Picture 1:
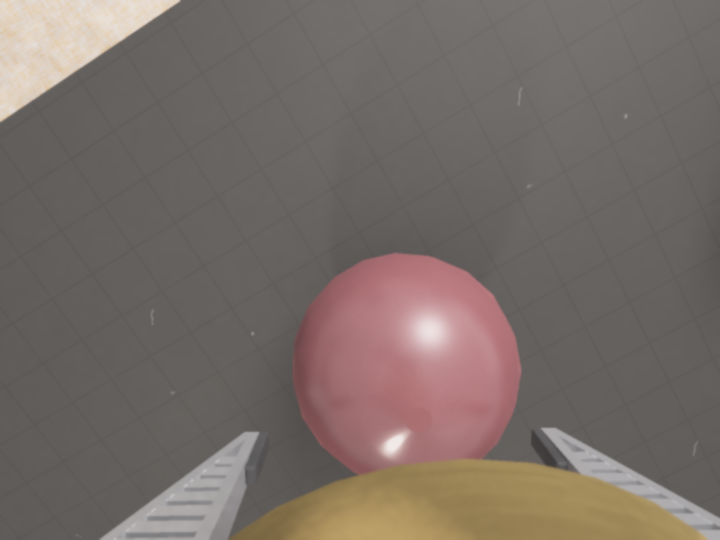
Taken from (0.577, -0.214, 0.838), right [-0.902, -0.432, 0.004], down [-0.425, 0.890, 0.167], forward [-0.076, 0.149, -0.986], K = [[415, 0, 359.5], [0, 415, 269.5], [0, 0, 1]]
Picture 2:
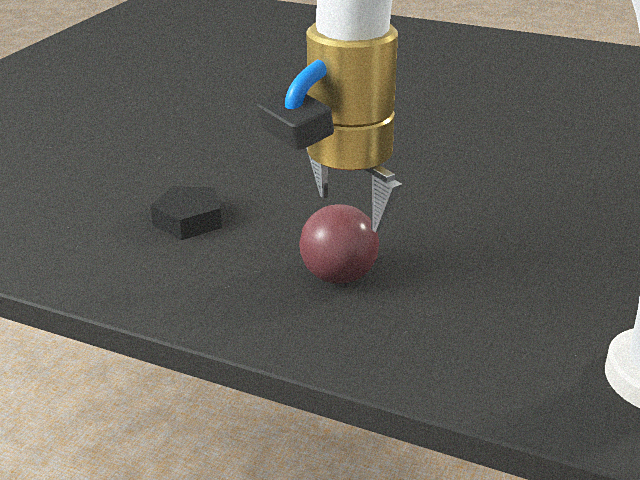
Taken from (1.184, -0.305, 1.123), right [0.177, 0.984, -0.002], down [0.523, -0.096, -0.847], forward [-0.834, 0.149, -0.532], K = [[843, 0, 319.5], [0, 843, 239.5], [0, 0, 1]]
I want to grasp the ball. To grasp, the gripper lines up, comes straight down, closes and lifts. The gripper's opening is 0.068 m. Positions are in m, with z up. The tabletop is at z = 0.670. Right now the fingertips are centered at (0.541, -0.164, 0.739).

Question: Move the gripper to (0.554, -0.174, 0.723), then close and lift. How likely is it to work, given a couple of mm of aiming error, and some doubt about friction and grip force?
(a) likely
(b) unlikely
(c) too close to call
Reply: b

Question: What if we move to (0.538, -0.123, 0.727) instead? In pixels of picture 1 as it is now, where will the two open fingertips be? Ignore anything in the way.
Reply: (232, 533) and (456, 530)

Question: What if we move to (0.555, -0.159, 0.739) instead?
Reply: (212, 435) and (474, 431)

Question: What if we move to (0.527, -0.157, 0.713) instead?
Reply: (317, 429) and (525, 426)

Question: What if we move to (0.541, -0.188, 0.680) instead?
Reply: (325, 303) and (498, 300)

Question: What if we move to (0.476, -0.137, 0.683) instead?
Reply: (416, 478) and (581, 475)

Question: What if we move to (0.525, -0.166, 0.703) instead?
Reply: (335, 394) and (530, 392)
